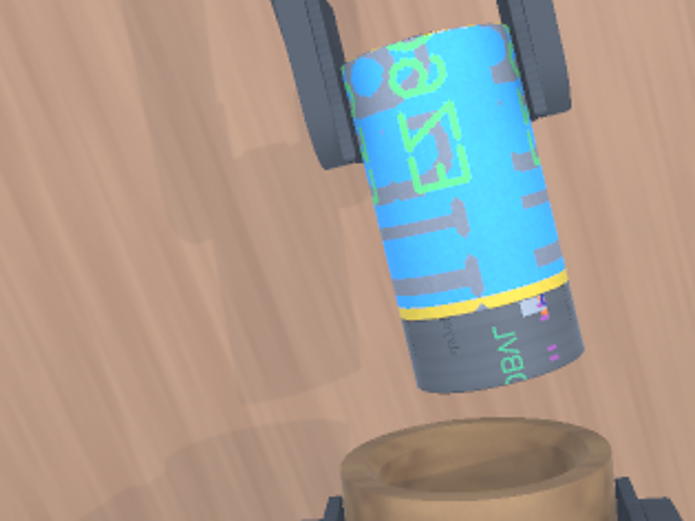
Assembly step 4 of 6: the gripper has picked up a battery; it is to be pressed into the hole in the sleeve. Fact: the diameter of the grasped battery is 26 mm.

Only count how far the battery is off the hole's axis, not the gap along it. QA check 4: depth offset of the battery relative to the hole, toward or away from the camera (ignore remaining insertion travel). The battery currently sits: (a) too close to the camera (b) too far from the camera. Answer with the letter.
b
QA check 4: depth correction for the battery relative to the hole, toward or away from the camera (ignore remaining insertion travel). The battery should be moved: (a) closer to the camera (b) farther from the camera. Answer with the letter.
a
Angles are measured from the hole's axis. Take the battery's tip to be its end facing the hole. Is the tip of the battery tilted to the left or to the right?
The tip is tilted to the right.
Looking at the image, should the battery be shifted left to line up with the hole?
Yes
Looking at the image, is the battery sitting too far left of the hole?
No
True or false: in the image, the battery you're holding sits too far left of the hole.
False
